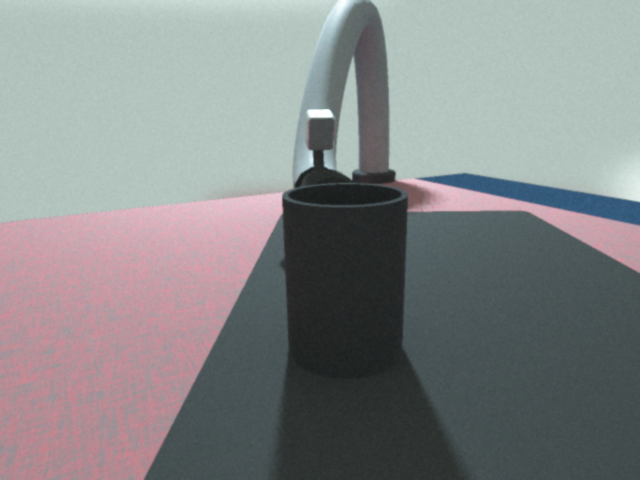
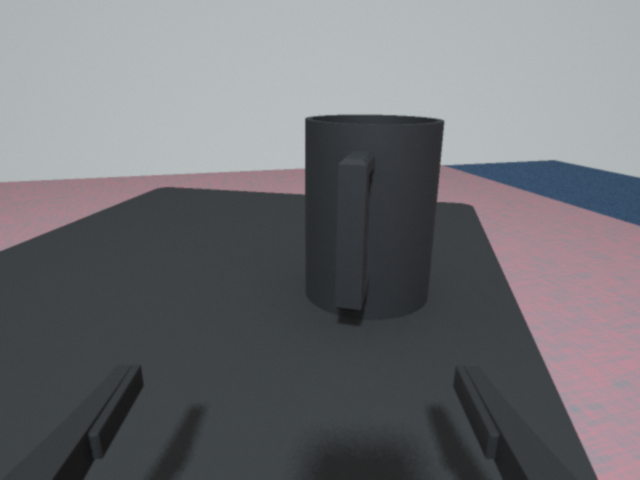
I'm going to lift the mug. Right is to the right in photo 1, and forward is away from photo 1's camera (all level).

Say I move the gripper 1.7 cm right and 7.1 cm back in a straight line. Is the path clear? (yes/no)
yes
